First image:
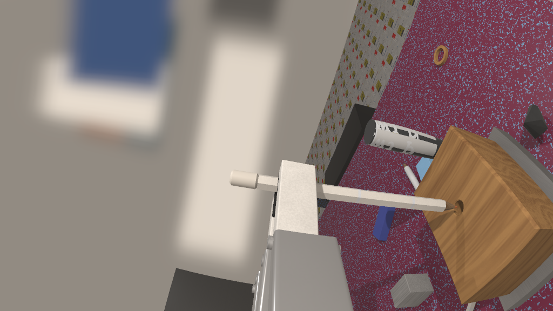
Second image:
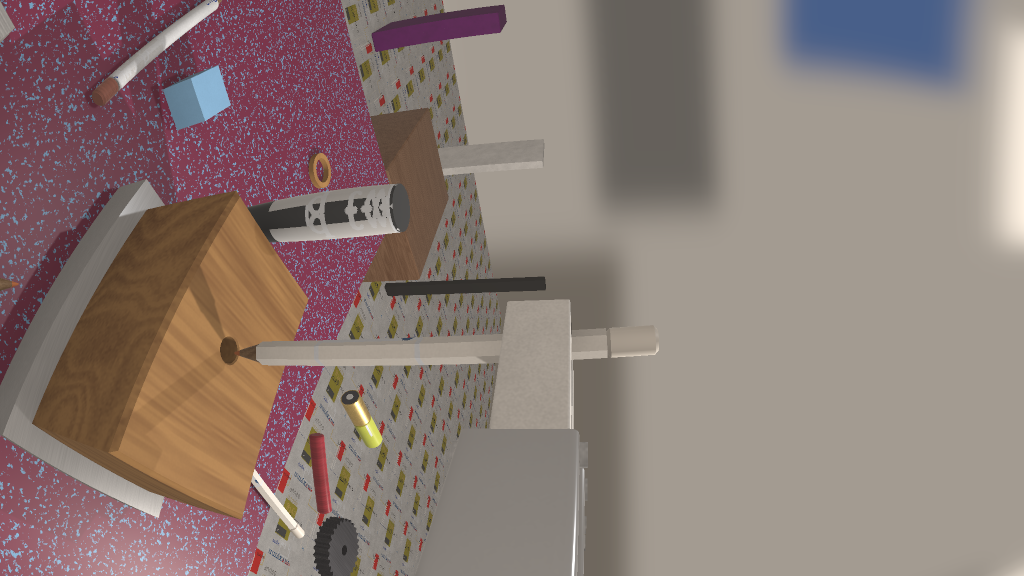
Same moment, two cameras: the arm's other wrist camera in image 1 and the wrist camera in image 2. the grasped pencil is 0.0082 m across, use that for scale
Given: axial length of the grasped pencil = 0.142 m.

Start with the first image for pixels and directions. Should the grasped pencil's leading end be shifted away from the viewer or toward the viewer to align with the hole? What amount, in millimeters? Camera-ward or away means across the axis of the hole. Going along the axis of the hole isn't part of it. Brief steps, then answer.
The first image: leading end at x=457, y=207, hole at x=458, y=207
The second image: leading end at x=235, y=353, hole at x=229, y=350
Let g be the gap along the axis, d the offset away from the first image's camera, and s the offset downward in the first image
s ≈ -0.3 mm
In the first image it looks 0.8 mm out along the axis: 0.7 g + 0.71 d = 0.8
In the second image it looks 1.0 mm across the axis (down is positive): -0.99 d + 0.12 s = 1.0
Solving: g = 2.2 mm, d = -1.0 mm
Answer: 1.0 mm away

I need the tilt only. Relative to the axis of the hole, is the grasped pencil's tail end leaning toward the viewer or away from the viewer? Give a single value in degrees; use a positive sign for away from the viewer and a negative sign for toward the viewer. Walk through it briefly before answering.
Leading end at x=457, y=207
50 mm back along its center line: x=395, y=200
If it were straight, that would be at x=396, y=198
The difference has a component of 1.2 px away from the viewer
At about 0.88 px/mm, that's 1.2 / 0.88 = 1.4 mm
Its tail end leans asin(1.4 / 50) = 2° that way, so its leading end points toward the viewer
Answer: 2

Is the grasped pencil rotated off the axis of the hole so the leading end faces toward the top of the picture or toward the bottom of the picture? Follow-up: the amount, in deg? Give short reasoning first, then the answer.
Leading end at x=457, y=207
50 mm back along its center line: x=395, y=200
If it were straight, that would be at x=396, y=198
The difference has a component of 2.2 px toward the bottom of the picture
At about 1.77 px/mm, that's 2.2 / 1.77 = 1.2 mm
Its tail end leans asin(1.2 / 50) = 1° that way, so its leading end points toward the top of the picture
Answer: 1° up
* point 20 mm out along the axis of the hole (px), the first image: x=436, y=204
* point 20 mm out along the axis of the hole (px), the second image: x=271, y=351
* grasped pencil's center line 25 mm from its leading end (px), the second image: x=287, y=353
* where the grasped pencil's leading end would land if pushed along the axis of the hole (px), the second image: x=230, y=352
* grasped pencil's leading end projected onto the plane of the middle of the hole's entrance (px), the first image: x=459, y=207

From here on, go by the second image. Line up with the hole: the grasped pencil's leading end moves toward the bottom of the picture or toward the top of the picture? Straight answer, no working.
up

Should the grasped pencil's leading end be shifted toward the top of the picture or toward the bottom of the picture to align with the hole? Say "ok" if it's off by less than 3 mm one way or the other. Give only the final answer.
ok

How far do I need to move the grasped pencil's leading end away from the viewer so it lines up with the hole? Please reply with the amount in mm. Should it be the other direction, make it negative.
-0.4
